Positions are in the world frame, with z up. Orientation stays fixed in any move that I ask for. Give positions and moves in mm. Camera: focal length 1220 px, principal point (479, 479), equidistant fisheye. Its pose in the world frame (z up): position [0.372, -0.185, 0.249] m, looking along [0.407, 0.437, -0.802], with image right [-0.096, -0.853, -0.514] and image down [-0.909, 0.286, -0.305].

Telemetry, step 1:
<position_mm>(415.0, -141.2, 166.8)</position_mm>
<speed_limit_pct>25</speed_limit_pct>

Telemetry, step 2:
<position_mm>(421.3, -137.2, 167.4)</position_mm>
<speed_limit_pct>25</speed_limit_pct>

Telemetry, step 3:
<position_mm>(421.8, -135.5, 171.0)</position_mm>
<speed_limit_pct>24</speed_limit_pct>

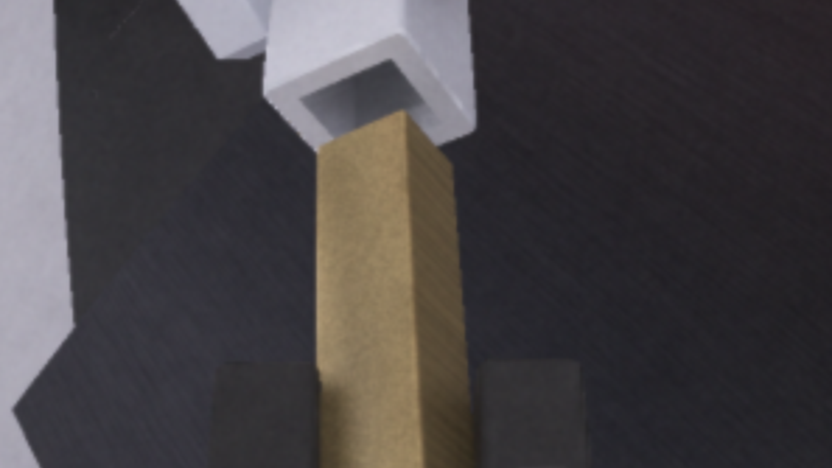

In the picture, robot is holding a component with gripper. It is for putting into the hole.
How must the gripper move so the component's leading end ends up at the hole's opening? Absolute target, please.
(426.8, -135.3, 172.8)
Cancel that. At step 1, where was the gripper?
(415.0, -141.2, 166.8)
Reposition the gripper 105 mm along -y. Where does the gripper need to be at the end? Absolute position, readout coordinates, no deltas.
(421.8, -240.5, 171.0)
